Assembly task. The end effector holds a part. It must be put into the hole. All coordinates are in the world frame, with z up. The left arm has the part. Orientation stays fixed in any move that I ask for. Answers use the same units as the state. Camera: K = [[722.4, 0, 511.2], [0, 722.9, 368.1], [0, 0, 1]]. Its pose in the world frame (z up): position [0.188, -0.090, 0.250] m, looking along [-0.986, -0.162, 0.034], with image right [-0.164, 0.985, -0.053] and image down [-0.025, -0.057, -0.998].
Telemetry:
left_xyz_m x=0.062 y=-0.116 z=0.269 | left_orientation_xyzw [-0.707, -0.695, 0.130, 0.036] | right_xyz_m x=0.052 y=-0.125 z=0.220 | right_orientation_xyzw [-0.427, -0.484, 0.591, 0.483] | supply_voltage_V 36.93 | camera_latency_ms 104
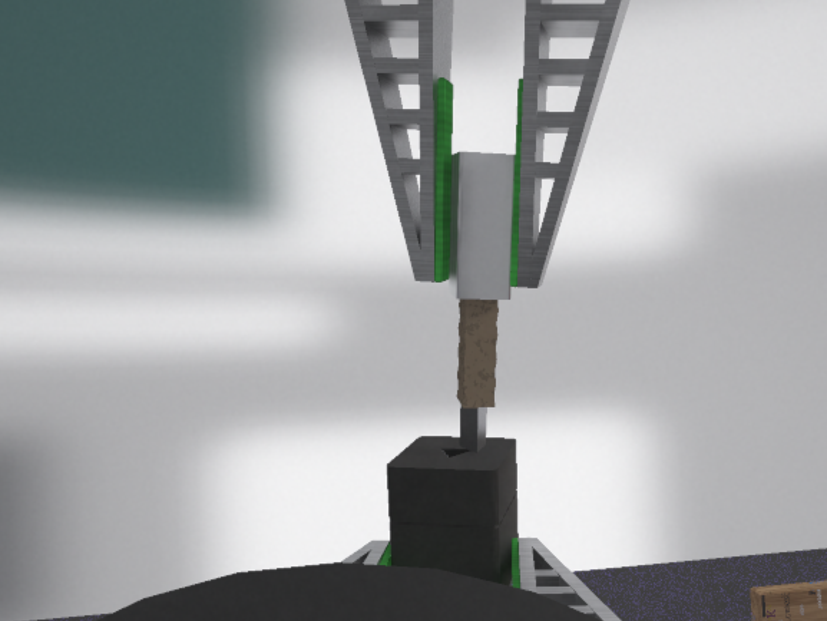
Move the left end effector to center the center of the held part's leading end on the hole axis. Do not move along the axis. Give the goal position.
x=0.063 y=-0.119 z=0.269
